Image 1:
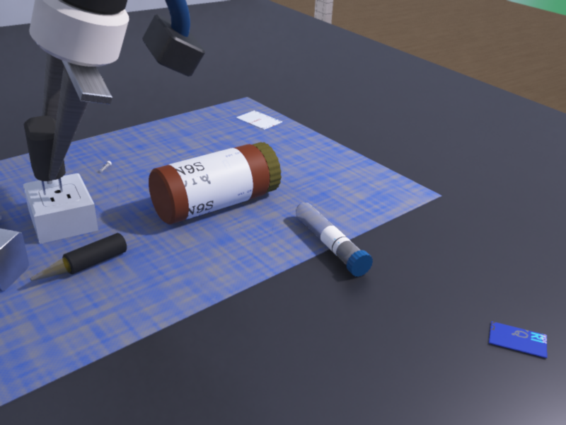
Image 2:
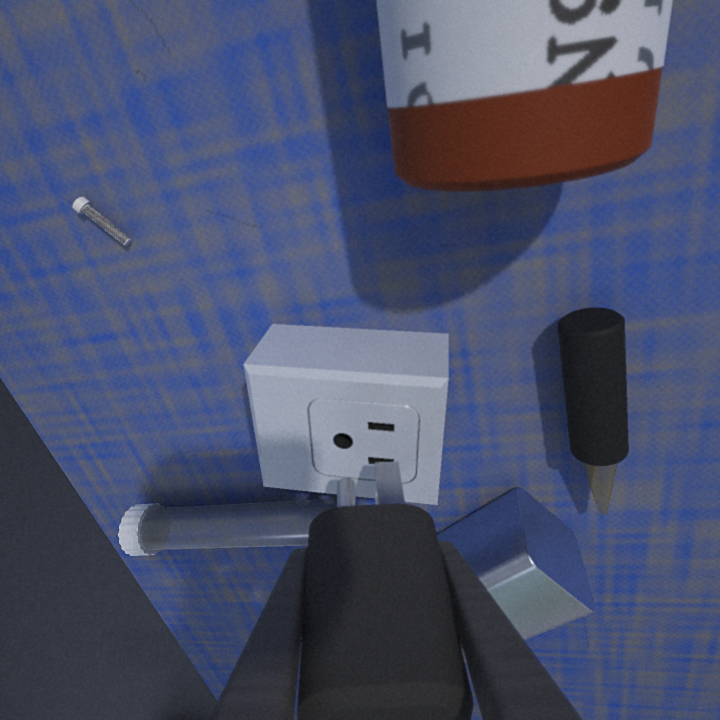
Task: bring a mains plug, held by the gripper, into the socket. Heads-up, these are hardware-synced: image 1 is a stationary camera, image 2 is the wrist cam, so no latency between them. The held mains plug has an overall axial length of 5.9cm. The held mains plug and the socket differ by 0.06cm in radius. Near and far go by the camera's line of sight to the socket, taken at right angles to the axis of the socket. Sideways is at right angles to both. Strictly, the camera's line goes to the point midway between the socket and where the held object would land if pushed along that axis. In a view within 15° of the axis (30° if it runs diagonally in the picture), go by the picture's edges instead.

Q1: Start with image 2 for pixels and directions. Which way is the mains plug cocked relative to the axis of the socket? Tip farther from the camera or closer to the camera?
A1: Farther
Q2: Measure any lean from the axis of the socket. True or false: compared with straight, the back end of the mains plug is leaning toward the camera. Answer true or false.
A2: true
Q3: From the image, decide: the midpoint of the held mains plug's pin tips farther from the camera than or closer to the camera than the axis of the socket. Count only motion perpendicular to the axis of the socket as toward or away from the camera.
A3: Farther
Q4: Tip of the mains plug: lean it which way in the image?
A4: Right
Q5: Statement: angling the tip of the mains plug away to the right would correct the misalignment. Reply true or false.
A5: true
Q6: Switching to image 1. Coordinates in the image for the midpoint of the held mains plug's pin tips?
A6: (51, 187)
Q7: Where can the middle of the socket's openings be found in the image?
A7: (59, 194)
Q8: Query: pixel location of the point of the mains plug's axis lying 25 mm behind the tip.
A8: (47, 162)
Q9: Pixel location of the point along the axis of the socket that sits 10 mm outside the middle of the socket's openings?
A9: (57, 184)
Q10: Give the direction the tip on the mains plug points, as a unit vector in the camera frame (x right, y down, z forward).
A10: [-0.13, 0.74, 0.66]
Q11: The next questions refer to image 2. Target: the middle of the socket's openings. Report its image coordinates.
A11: (363, 442)
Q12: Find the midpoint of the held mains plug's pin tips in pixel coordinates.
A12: (367, 481)
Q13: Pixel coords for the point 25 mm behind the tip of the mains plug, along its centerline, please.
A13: (373, 560)
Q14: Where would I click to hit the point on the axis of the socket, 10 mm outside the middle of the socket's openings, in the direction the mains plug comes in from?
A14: (357, 467)
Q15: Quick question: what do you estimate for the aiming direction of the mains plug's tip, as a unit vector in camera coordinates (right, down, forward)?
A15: [-0.04, -0.50, 0.87]
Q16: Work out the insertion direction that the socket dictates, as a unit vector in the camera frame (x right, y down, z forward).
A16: [0.16, -0.50, 0.85]
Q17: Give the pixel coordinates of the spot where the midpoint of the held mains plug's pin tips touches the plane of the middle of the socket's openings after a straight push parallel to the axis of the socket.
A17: (372, 457)
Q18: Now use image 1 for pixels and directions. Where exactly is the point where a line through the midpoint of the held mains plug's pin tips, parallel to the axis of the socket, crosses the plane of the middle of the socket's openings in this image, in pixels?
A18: (53, 197)
